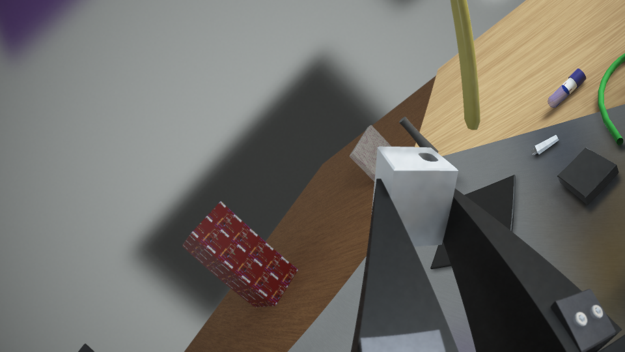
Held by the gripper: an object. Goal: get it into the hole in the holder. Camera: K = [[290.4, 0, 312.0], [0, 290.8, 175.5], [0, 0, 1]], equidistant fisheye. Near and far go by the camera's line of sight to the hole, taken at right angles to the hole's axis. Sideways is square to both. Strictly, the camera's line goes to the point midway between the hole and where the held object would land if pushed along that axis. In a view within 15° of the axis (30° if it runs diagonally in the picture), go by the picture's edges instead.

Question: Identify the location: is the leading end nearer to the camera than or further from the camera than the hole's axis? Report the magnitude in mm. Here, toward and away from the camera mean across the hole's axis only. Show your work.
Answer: Leading end at (472, 128), hole at (428, 157)
Gap along the axis ≈ 13.6 mm
Pushed straight in, it lands at (468, 157)
Its miss has a component of 6.5 px further from the camera
Scale that way ≈ 0.62 px/mm
Offset = 6.5 / 0.62 = 10.5 mm
Final answer: 10.5 mm further

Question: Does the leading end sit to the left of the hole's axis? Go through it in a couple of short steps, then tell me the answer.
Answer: Leading end at (472, 128), hole at (428, 157)
Gap along the axis ≈ 13.6 mm
Pushed straight in, it lands at (468, 157)
Its miss has a component of 39.6 px to the right
Scale that way ≈ 2.16 px/mm
Offset = 39.6 / 2.16 = 18.3 mm
Final answer: no
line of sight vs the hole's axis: 73°
